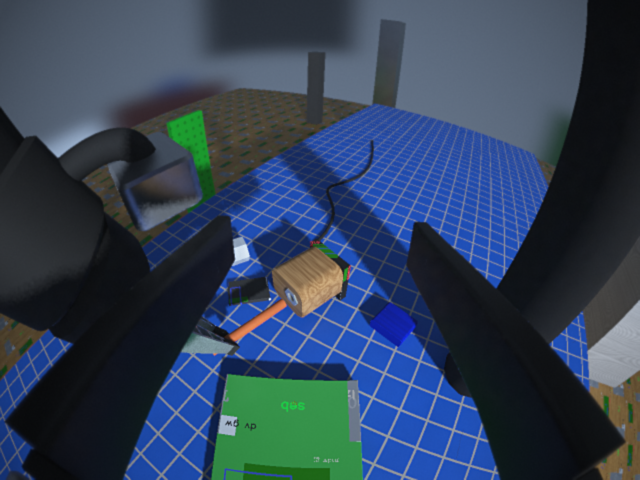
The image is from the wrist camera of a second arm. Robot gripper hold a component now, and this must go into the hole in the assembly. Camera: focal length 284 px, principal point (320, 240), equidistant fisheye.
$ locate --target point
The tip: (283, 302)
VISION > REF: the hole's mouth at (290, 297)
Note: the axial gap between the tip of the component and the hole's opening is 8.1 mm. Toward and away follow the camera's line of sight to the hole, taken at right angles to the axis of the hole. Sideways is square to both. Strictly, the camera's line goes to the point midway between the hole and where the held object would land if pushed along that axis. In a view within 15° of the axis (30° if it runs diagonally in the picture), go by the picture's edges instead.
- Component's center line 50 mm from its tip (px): (236, 334)
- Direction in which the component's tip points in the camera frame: [0.71, -0.44, 0.55]
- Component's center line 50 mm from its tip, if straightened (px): (234, 332)
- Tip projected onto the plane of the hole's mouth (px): (290, 298)
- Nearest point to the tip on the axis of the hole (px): (283, 302)
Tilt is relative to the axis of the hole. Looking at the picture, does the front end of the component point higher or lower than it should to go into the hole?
higher
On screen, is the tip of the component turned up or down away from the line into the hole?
up
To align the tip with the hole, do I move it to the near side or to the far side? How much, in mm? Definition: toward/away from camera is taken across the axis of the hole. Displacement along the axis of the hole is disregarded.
Hard to tell from this view: somewhere between 10.0 mm to the near side and 1.0 mm to the far side. I'd look again from closer, or from another side.
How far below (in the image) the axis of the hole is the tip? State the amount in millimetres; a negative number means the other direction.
0.5
